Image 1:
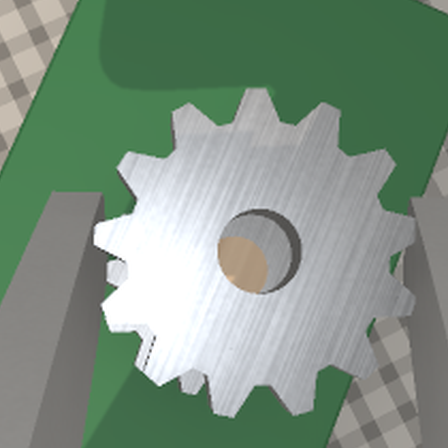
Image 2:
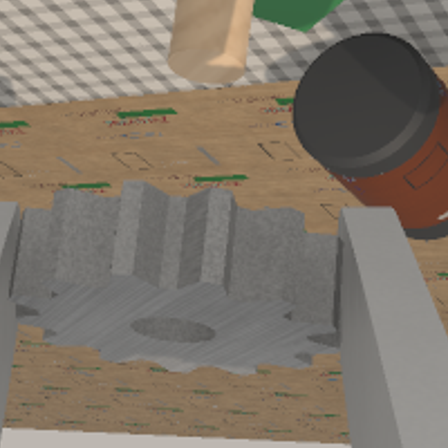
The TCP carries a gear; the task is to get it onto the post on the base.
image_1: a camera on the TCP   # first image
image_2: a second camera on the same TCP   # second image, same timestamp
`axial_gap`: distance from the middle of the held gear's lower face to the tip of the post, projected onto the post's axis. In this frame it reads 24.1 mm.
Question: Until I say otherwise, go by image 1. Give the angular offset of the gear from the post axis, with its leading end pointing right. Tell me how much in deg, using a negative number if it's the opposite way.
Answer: 1

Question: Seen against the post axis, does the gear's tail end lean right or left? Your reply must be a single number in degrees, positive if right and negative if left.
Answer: -1

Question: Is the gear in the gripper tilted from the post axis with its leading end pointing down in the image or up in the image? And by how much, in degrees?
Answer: 2° up

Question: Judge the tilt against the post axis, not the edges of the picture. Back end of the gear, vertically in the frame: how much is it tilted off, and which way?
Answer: 2°, down

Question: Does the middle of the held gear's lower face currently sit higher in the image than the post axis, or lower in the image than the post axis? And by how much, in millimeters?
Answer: 0.7 mm higher

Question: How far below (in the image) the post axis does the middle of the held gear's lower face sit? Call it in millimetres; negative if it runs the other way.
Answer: -0.7
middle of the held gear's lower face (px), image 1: [251, 254]
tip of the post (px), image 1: [234, 269]
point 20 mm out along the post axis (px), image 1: [249, 261]
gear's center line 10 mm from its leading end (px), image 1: [259, 251]
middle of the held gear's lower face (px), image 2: [182, 245]
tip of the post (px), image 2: [206, 67]
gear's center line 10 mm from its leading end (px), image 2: [173, 323]
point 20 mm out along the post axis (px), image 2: [185, 211]
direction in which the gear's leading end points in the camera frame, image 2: [0.11, -0.91, 0.39]
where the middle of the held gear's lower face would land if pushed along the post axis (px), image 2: [207, 69]
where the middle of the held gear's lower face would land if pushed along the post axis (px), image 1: [233, 265]
